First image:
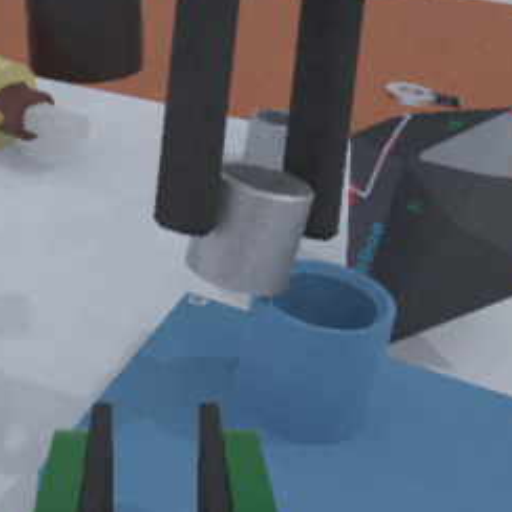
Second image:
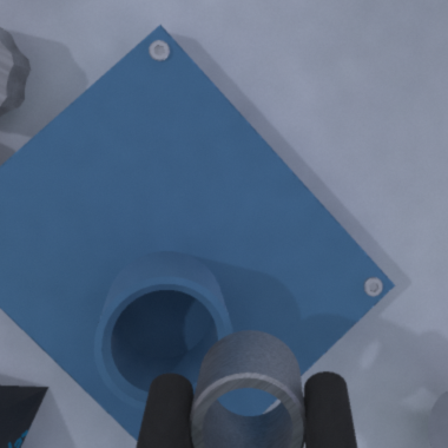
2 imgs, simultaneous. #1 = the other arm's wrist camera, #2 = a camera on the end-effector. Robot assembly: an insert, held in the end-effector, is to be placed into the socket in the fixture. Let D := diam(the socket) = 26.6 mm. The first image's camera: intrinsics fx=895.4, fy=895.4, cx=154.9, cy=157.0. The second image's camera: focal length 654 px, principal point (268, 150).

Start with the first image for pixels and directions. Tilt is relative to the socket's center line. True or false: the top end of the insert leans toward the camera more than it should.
False
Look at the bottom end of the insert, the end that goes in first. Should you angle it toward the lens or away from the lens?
away
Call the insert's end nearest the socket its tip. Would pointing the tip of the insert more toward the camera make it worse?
Yes
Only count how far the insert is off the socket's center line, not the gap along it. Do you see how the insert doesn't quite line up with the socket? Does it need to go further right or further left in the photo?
It needs to go further right.
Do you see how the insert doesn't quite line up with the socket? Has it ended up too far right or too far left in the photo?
It's ended up too far left.
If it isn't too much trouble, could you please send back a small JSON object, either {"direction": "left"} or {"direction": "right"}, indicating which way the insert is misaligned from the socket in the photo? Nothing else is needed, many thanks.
{"direction": "left"}
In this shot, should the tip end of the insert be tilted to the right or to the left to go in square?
It should be tilted to the right.
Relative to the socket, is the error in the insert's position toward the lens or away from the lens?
Toward the lens
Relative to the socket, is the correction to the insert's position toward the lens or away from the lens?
Away from the lens
